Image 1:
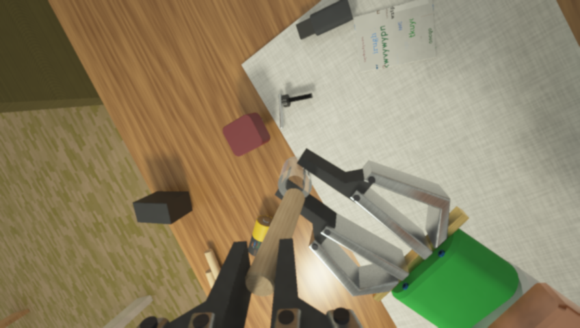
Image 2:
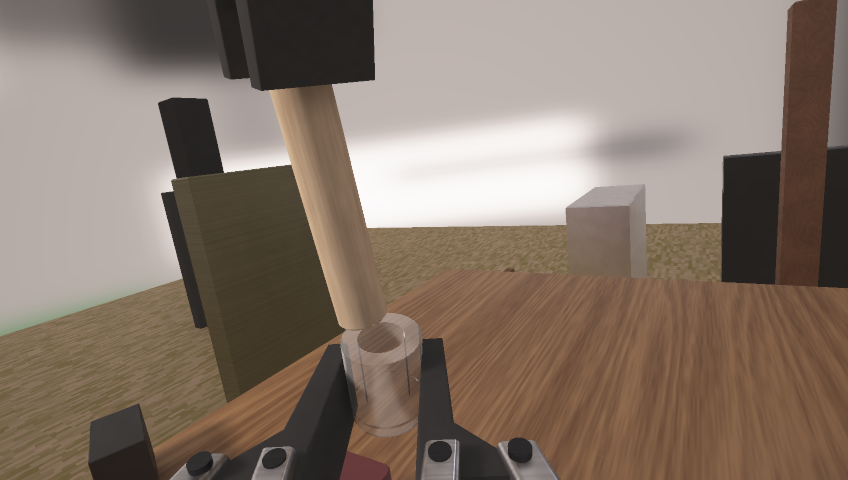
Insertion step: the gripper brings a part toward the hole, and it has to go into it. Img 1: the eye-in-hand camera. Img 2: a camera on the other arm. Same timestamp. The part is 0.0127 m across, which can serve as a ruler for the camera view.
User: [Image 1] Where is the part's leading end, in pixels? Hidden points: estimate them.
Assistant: (294, 196)
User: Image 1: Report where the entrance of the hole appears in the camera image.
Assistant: (294, 184)
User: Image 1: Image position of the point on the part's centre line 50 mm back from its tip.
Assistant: (273, 250)
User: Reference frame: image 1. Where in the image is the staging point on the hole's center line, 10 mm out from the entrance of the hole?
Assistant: (293, 191)
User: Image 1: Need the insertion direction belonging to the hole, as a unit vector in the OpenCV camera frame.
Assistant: [0.08, -0.34, 0.94]
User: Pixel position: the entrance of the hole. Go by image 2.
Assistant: (381, 336)
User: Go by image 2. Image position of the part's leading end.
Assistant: (363, 318)
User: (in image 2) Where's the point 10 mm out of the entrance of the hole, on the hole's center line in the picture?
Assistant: (377, 306)
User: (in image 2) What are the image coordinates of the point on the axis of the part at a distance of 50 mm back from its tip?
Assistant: (309, 119)
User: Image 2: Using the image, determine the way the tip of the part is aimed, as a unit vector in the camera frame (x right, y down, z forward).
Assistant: [0.18, 0.92, 0.36]
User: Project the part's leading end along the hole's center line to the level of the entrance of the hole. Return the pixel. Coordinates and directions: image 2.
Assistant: (367, 343)
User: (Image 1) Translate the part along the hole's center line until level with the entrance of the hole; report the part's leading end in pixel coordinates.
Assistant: (295, 191)
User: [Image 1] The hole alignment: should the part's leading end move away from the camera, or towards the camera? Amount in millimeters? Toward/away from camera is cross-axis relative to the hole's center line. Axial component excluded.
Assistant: Towards, 4.2 mm
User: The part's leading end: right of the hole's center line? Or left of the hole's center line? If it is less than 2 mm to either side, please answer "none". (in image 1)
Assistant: none
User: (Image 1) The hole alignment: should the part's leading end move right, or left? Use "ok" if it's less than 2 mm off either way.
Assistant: ok
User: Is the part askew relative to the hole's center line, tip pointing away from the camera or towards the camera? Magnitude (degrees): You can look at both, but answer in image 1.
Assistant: Towards, 5 deg
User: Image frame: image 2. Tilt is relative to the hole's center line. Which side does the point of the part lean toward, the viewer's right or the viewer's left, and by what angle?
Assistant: The viewer's right, 6°
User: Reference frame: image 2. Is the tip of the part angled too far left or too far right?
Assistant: Too far right
